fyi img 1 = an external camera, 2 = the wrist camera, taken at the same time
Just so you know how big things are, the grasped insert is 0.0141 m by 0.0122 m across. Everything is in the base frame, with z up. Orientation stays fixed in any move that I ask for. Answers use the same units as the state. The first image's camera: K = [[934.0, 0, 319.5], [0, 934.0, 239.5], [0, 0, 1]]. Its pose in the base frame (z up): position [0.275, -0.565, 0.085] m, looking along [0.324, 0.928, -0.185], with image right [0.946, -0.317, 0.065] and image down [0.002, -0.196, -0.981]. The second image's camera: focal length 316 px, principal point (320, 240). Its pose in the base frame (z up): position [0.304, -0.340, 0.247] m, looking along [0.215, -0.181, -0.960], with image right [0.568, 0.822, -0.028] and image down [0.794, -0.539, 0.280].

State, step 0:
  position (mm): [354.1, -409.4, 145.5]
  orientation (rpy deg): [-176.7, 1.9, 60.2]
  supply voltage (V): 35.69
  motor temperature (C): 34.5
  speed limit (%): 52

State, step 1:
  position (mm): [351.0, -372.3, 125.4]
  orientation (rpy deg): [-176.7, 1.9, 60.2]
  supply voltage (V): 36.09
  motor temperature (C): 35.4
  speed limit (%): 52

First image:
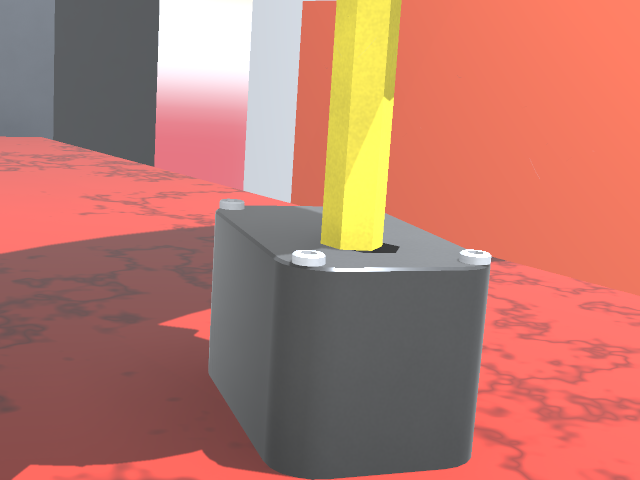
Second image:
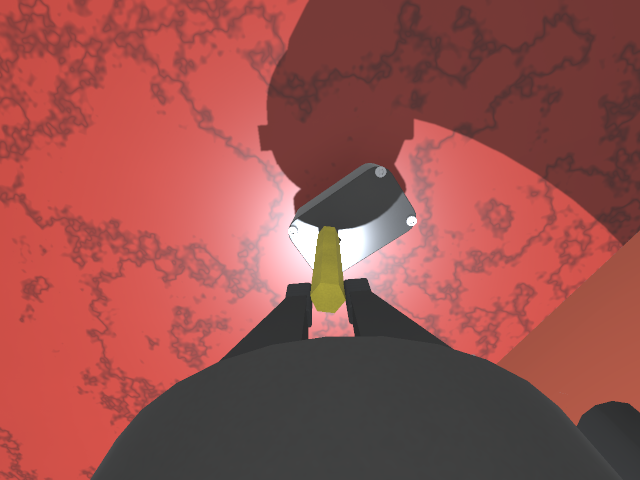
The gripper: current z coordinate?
125.4

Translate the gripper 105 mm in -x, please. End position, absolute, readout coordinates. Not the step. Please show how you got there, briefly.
Now at [351.0, -372.3, 125.4]
Move by [-105.0, 0.0, 0.0]
x: 351.0 - 105.0 = 246.0
y: -372.3 + 0.0 = -372.3
z: 125.4 + 0.0 = 125.4
Answer: [246.0, -372.3, 125.4]

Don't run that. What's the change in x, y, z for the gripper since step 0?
[-3.1, 37.1, -20.1]
